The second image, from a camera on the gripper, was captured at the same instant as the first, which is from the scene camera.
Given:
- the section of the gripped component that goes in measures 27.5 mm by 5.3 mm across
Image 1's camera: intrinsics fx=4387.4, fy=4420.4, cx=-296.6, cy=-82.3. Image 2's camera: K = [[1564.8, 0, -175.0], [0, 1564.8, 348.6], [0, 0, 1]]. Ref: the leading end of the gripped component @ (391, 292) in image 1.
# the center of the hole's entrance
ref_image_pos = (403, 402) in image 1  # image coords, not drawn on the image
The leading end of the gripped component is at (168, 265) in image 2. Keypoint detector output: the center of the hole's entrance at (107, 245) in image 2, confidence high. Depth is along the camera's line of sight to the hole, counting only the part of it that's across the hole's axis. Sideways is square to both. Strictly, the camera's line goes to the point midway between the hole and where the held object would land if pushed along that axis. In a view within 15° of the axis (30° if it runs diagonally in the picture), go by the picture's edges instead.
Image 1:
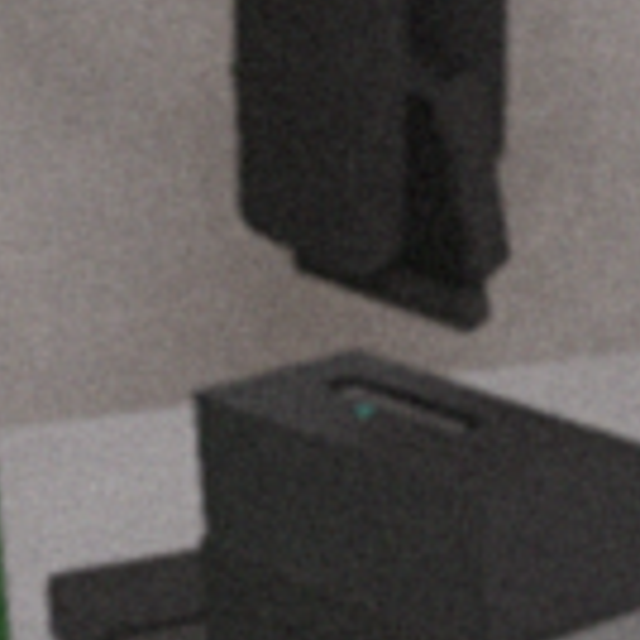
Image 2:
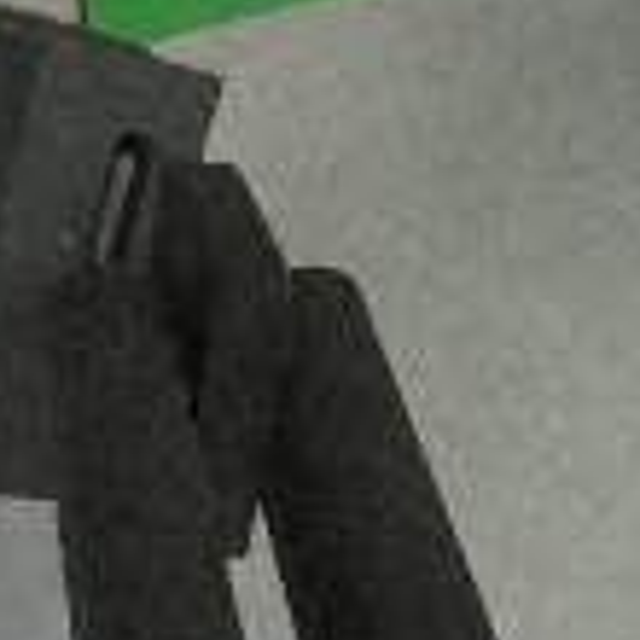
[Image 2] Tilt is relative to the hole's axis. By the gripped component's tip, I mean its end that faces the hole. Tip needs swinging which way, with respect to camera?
Toward the camera.
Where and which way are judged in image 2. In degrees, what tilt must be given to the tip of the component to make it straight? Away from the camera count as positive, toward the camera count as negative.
-11°
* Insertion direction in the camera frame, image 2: [-0.31, -0.33, 0.89]
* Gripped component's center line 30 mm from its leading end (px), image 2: (221, 405)
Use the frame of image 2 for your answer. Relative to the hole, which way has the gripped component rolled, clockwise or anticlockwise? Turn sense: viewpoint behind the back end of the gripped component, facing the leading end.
Anticlockwise
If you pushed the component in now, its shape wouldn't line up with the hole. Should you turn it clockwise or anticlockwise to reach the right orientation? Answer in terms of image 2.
Turn it clockwise.
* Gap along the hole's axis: 1.3 cm
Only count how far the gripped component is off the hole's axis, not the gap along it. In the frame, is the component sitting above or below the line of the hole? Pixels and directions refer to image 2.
Above
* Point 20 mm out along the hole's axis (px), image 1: (391, 240)
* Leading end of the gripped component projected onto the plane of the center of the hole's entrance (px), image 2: (114, 234)
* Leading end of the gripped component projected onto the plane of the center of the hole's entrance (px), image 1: (399, 398)
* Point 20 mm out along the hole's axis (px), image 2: (192, 293)
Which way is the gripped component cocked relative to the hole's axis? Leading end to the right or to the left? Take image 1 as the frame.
Right
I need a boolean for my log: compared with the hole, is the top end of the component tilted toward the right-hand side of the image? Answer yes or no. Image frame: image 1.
no
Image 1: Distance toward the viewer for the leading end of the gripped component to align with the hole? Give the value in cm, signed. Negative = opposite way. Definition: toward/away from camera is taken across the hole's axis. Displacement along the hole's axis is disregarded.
0.1
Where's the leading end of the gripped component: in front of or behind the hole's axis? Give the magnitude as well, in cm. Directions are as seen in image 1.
Behind, 0.1 cm
